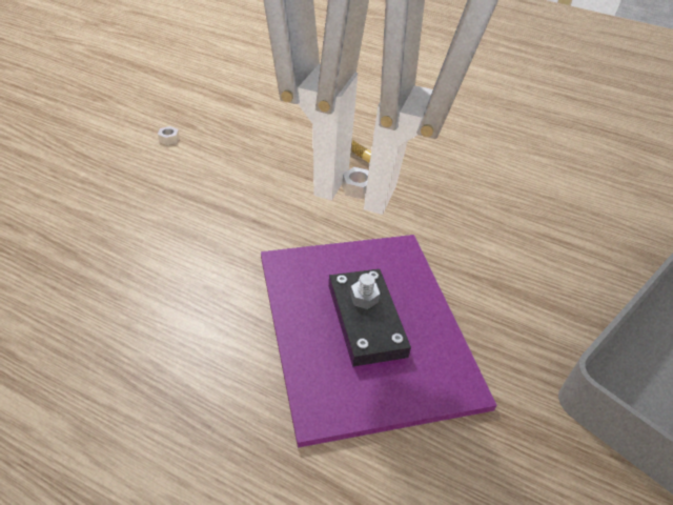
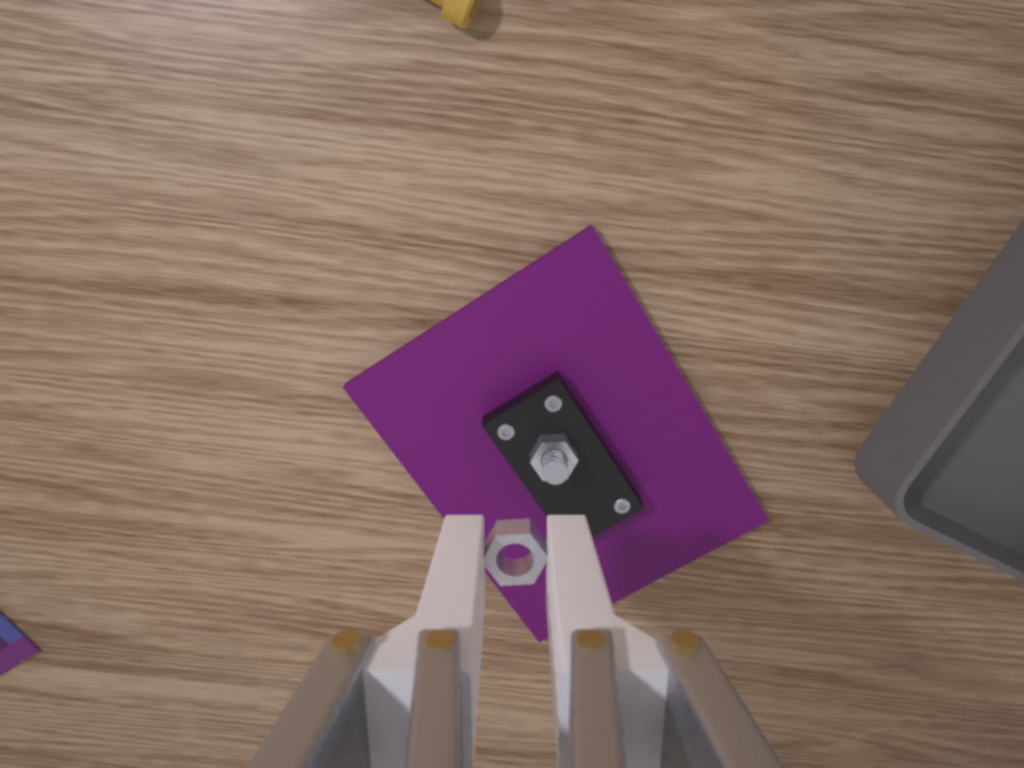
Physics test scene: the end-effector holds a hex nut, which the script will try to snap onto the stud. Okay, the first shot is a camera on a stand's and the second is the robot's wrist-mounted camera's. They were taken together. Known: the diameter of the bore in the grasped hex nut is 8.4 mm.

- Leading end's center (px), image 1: (357, 189)
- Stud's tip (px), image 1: (367, 279)
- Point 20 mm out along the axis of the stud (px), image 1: (371, 250)
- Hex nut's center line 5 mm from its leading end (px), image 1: (358, 180)
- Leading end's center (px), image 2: (515, 543)
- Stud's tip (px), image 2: (555, 473)
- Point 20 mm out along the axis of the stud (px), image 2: (559, 506)
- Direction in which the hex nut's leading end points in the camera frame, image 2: [0.00, -0.32, 0.95]
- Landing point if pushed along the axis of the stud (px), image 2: (515, 455)
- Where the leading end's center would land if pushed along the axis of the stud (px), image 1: (348, 264)

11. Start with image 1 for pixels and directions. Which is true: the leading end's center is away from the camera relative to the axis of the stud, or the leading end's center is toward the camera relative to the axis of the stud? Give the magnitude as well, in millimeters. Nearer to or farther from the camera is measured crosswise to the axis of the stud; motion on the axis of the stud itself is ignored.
8.4 mm away
